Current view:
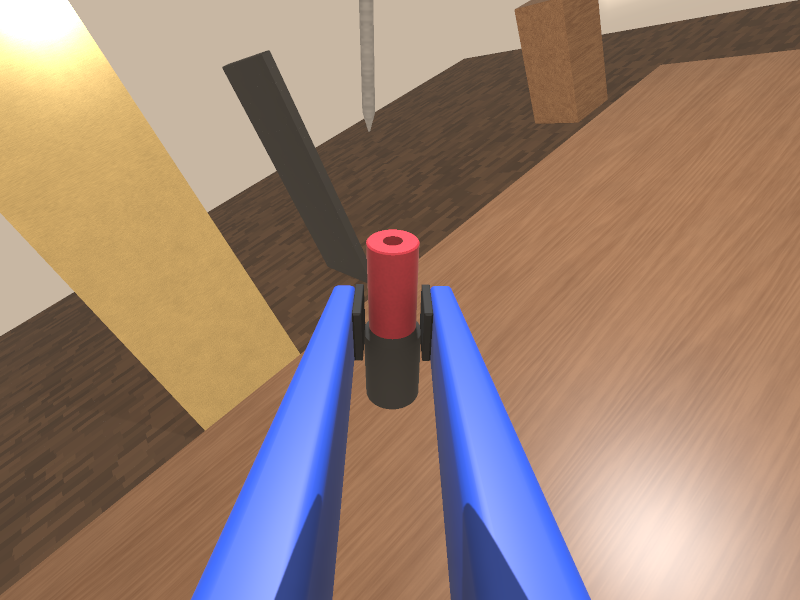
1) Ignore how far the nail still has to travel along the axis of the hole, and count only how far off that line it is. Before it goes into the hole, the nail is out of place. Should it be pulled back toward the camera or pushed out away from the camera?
Pushed out

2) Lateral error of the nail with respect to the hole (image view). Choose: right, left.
Left
